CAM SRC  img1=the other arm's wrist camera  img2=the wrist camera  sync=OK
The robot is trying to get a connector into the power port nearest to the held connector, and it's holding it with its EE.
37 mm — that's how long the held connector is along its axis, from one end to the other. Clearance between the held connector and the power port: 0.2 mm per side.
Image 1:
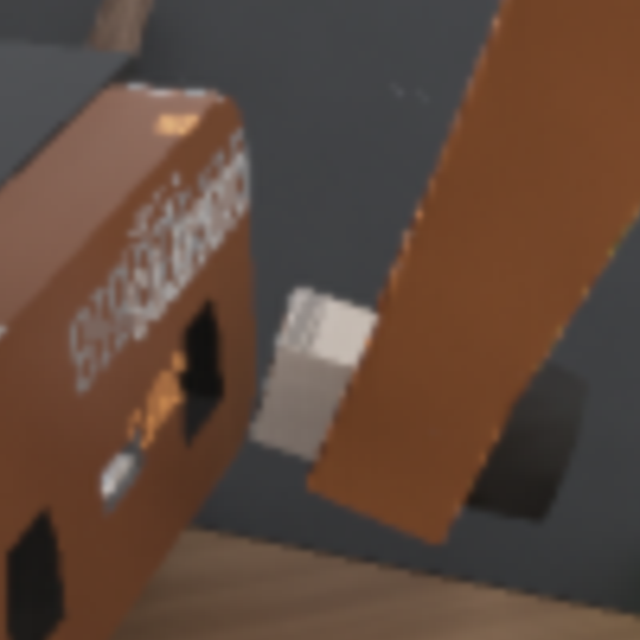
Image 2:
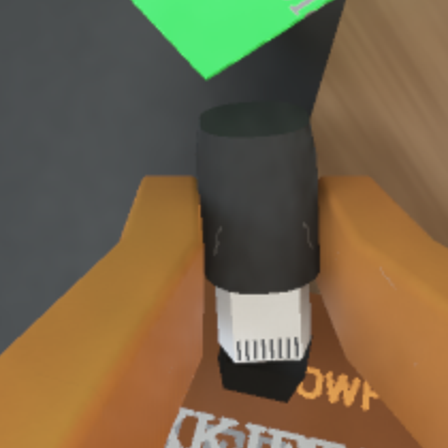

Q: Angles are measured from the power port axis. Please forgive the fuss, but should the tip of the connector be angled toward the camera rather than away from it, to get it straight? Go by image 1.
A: No

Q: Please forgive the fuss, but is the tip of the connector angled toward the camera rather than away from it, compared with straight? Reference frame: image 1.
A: Yes

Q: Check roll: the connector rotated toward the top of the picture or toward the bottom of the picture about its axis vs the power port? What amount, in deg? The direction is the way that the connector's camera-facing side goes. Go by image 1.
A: down, 15 deg

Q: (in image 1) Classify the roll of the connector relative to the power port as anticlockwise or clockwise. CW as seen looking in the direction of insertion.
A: anticlockwise

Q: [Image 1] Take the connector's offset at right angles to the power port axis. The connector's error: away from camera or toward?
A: Toward the camera.

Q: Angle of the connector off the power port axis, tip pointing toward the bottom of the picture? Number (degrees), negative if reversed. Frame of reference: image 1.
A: -12
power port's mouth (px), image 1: (201, 369)
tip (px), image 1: (274, 357)
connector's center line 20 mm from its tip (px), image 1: (430, 408)
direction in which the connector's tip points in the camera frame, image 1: [-0.95, -0.29, -0.16]
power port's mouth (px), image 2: (262, 359)
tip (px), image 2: (264, 336)
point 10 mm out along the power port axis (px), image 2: (266, 321)
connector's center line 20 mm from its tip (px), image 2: (258, 224)
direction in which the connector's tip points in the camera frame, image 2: [0.07, 0.96, 0.28]
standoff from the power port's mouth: 10 mm
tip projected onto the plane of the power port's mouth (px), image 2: (260, 372)
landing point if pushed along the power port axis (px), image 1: (199, 349)

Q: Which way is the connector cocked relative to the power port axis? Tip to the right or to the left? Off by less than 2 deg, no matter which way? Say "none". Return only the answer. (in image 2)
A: right

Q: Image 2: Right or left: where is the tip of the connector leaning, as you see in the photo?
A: right
